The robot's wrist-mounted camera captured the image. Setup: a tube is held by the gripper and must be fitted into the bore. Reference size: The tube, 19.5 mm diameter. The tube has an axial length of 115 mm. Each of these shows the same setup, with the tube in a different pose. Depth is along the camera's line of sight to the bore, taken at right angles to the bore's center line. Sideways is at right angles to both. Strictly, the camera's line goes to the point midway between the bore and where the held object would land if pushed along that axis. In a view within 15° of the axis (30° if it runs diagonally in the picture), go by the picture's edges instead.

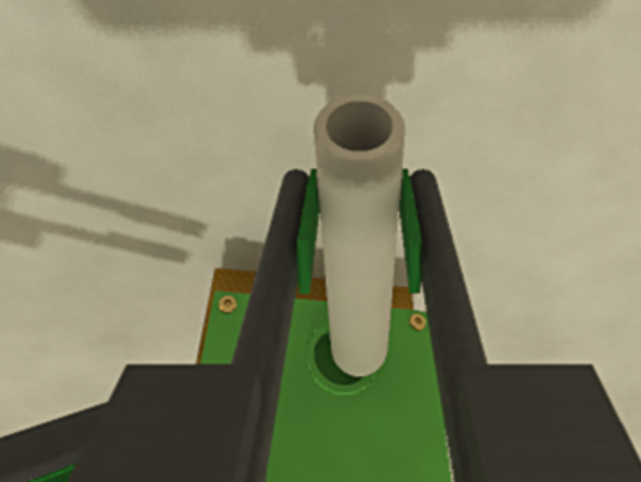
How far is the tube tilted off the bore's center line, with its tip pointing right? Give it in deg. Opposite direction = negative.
9.2
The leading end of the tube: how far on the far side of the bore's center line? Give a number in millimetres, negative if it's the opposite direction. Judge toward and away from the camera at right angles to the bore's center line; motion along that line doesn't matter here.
1.9
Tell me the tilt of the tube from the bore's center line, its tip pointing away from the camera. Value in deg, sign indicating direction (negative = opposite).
11.1
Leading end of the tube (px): [359, 345]
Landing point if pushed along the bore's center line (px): [355, 355]

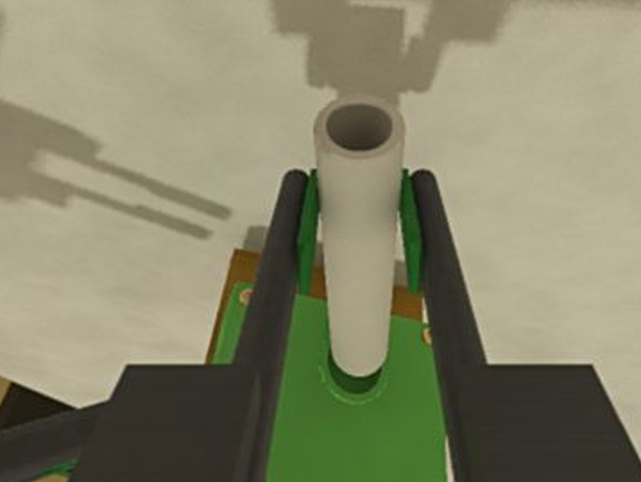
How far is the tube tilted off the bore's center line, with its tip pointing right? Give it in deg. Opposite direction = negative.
18.3
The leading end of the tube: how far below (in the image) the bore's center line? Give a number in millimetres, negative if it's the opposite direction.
-1.7
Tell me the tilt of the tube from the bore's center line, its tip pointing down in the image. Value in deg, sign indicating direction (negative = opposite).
0.9
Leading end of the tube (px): [359, 345]
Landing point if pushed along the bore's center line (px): [349, 357]

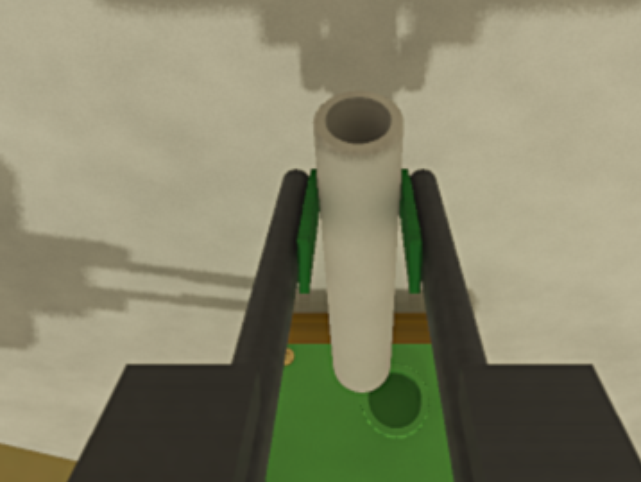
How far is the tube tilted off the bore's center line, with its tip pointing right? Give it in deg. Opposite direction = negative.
0.7
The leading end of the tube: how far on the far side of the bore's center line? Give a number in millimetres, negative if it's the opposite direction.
-1.7
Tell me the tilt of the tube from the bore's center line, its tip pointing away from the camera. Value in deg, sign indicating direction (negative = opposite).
0.5
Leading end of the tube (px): [361, 361]
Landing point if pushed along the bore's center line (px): [361, 399]

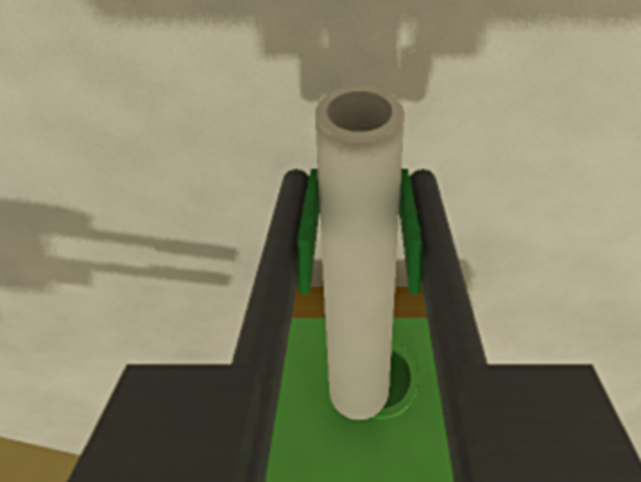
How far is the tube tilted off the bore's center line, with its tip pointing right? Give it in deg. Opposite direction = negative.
0.2
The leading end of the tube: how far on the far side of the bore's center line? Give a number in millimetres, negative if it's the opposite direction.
-5.6
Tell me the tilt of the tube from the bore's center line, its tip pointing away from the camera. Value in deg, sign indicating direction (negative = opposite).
-5.7
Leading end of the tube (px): [359, 387]
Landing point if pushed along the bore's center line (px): [359, 392]

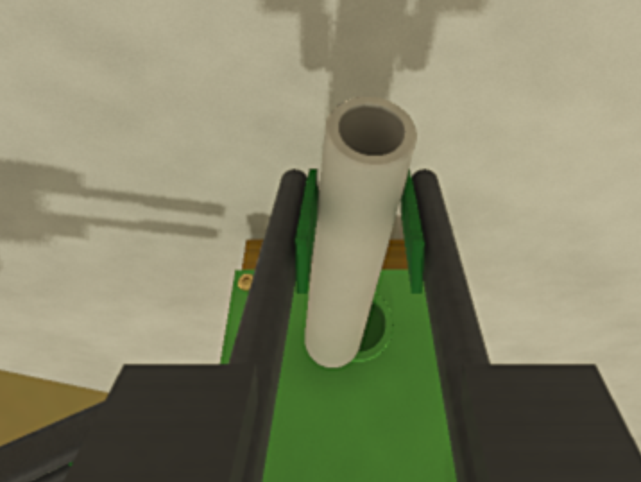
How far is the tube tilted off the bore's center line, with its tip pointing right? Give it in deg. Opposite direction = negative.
-5.7
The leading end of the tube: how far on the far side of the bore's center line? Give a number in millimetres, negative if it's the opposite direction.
-5.8
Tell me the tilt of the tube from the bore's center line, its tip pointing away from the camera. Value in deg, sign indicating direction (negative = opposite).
0.0
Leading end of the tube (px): [332, 337]
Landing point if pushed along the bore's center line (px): [333, 340]

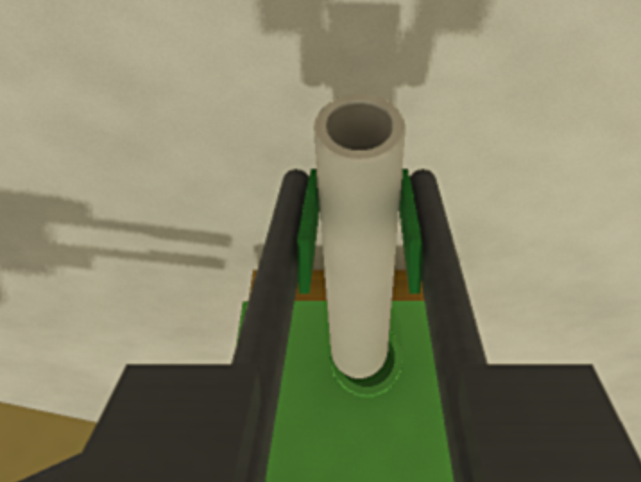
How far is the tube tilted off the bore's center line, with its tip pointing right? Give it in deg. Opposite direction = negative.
0.0
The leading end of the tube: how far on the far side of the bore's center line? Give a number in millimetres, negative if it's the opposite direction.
-0.8
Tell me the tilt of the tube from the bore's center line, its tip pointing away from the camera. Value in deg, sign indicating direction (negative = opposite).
-0.3
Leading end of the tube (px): [359, 347]
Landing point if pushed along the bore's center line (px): [359, 358]

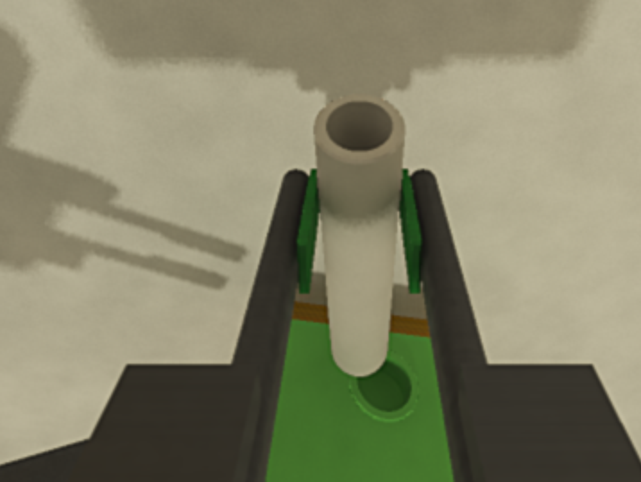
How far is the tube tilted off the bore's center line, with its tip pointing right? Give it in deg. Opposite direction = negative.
8.0
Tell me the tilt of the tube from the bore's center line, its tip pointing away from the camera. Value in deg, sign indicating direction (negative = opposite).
16.6
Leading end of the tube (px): [359, 345]
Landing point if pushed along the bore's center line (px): [350, 367]

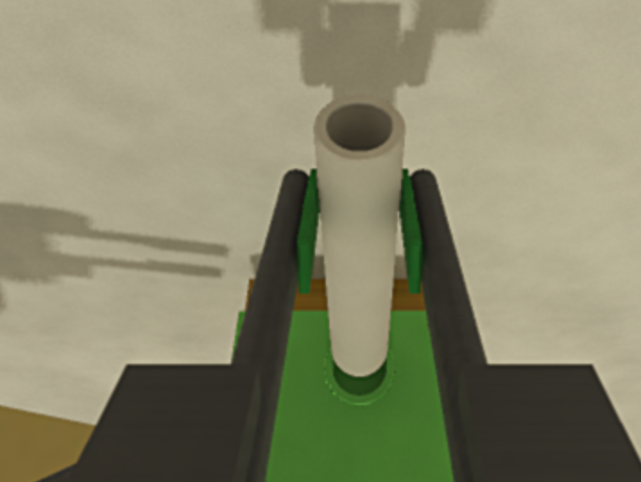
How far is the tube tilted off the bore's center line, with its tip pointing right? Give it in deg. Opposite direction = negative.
0.0
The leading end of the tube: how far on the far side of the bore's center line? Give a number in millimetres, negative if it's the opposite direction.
0.0
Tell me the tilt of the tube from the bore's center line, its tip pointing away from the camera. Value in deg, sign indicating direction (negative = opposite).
0.0
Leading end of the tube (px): [359, 345]
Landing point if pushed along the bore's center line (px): [359, 365]
